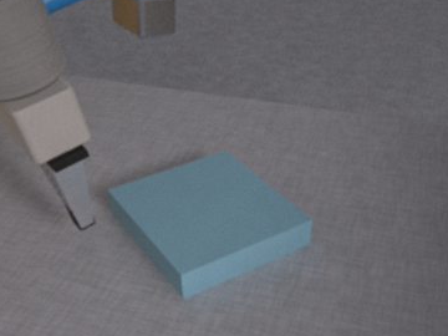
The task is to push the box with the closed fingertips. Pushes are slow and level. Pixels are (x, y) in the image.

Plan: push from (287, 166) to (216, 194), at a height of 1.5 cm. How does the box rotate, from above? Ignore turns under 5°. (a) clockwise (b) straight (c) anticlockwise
c
